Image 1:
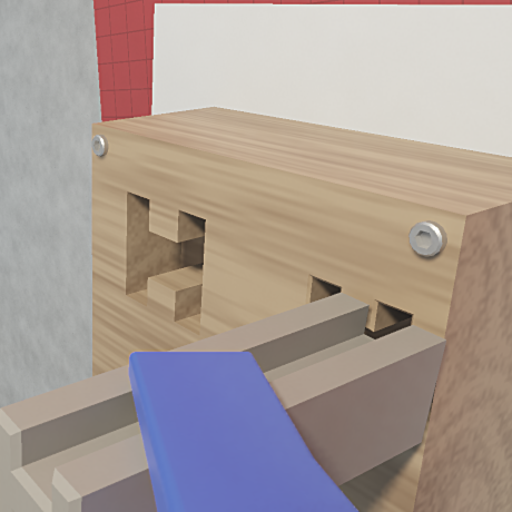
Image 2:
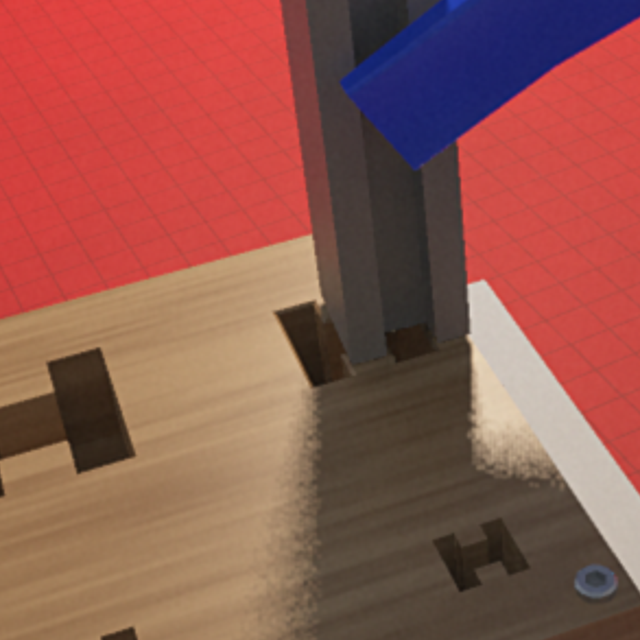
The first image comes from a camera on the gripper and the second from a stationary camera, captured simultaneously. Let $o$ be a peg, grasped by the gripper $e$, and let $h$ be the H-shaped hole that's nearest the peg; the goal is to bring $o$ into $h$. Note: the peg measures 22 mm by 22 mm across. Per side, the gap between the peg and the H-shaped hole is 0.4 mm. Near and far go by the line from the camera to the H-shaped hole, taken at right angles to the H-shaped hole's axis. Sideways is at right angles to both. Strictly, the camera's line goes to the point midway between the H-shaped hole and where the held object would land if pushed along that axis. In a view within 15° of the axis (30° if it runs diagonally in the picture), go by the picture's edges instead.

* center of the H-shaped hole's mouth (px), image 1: [350, 346]
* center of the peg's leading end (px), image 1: [384, 363]
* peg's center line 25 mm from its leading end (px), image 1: [295, 401]
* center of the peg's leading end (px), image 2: [394, 318]
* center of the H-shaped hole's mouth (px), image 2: [354, 330]
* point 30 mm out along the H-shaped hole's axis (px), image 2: [336, 192]
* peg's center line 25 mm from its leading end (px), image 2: [382, 204]
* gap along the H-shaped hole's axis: 0 mm
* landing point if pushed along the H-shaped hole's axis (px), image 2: [394, 319]
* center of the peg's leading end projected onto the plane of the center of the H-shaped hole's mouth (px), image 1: [384, 362]
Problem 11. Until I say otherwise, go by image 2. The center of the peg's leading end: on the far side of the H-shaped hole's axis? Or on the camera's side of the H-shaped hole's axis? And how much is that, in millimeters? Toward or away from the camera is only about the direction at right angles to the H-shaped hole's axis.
2 mm to the far side
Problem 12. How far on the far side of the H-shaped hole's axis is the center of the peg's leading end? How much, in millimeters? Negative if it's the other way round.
2
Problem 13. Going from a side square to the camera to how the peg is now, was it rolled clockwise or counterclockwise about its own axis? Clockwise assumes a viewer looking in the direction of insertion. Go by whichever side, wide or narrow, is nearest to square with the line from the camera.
counterclockwise
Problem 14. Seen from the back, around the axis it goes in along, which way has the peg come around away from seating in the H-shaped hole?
Clockwise
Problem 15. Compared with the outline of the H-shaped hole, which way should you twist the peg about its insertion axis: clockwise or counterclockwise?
Twist it counterclockwise.
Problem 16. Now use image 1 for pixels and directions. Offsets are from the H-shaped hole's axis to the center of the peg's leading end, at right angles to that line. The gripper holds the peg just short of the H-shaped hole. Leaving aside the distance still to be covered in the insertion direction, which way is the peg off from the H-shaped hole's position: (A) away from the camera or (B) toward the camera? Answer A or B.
B
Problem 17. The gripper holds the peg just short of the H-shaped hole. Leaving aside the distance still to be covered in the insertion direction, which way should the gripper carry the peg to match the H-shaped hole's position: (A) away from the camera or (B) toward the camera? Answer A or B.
A
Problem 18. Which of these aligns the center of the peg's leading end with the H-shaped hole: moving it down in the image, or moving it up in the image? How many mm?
5 mm up
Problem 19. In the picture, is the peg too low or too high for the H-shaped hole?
It's too low in the picture.
